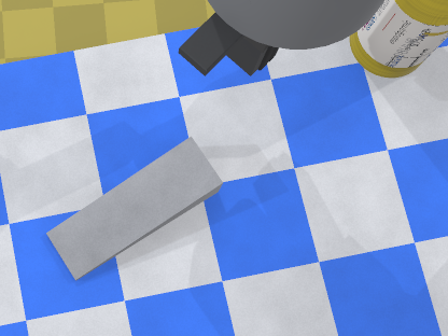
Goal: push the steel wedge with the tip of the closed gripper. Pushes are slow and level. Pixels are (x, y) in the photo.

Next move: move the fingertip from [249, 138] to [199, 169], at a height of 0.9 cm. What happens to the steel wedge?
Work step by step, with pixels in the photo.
In the photo, it goes mostly left.
The center of mass is at [151, 199].
The push's line passes through the center of mass.
Pushing left, through the center of mass, slides it with almost no turn.
Answer: It slides along with almost no turn.
